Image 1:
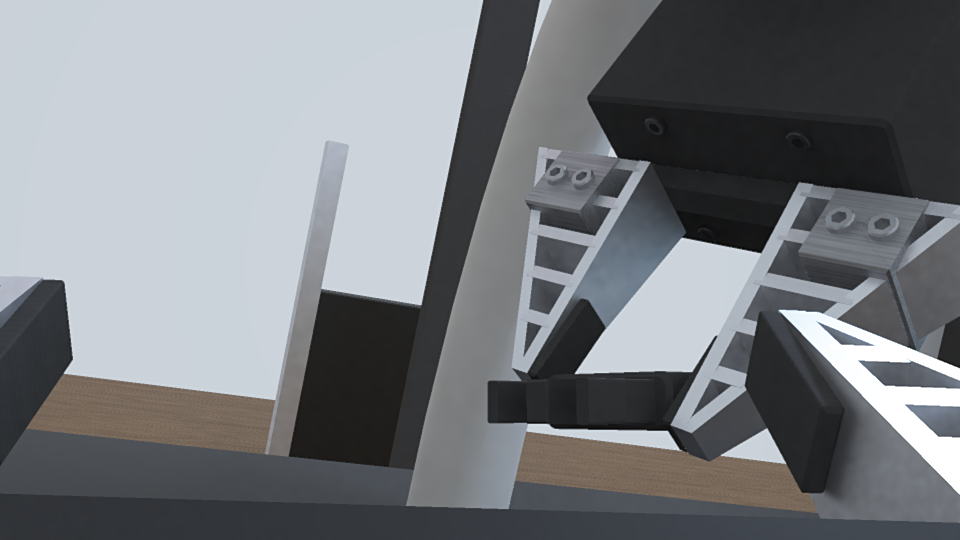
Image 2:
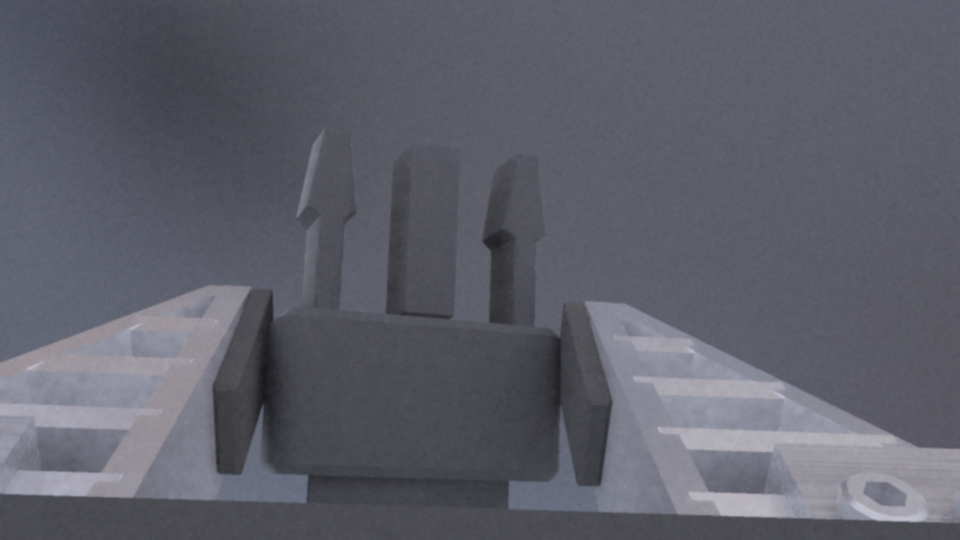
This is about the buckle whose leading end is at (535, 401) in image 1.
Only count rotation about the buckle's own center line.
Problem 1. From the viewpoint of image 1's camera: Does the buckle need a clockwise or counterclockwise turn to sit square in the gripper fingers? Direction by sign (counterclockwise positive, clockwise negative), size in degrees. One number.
-16
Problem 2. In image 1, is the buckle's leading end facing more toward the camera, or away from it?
Toward
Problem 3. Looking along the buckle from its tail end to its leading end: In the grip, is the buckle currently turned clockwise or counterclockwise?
Clockwise
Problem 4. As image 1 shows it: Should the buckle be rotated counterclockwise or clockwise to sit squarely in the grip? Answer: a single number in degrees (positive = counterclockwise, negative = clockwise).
-16
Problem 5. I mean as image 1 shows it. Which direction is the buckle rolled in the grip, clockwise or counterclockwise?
Counterclockwise
